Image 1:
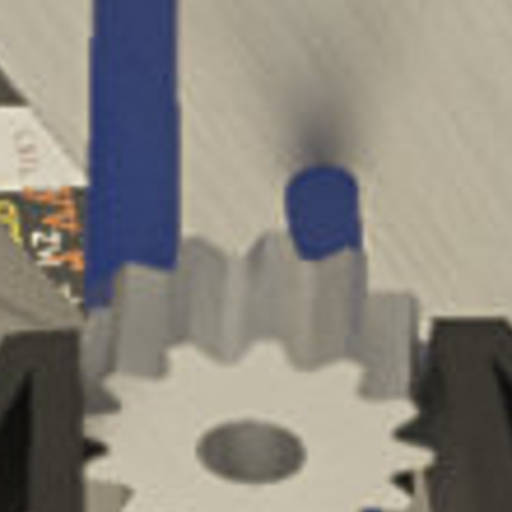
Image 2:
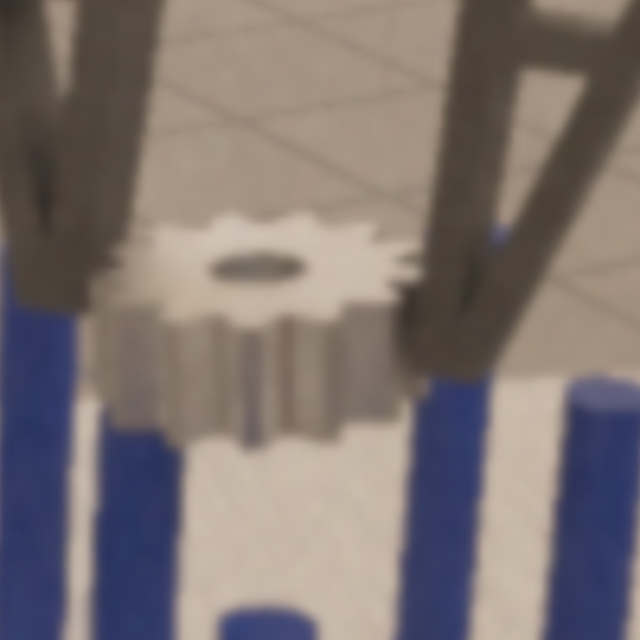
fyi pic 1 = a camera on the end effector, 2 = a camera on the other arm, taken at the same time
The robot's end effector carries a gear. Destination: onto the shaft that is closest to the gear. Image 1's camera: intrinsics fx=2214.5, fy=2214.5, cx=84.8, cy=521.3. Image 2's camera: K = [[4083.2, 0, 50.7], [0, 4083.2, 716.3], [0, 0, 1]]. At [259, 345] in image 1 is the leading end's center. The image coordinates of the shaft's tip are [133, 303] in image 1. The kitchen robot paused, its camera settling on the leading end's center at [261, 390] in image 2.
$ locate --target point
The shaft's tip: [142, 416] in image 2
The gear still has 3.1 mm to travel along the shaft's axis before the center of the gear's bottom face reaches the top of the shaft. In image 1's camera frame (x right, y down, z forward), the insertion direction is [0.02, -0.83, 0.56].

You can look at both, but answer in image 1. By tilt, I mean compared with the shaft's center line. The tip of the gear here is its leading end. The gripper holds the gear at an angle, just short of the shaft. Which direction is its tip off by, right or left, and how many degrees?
Right, 5 degrees
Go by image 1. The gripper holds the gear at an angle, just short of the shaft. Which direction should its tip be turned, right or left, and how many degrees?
Left, 5 degrees
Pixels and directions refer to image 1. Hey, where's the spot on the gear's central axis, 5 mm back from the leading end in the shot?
[254, 409]
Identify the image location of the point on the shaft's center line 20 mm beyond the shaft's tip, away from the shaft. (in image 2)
[156, 124]
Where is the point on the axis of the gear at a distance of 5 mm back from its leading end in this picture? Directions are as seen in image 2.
[259, 317]
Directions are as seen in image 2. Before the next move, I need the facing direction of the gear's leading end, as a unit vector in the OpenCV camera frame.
[0.05, 0.90, 0.43]
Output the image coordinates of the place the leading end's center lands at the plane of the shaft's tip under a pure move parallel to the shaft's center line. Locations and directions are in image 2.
[258, 435]
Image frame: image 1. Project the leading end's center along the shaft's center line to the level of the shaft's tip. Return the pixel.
[258, 306]
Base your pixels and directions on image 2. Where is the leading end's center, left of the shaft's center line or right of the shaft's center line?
right
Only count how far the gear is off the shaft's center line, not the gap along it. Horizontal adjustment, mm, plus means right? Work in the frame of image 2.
-7.6 mm
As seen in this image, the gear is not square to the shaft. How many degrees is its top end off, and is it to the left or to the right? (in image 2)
5 degrees, to the left
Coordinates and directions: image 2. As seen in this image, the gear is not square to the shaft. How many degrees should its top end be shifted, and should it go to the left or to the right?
5 degrees, to the right
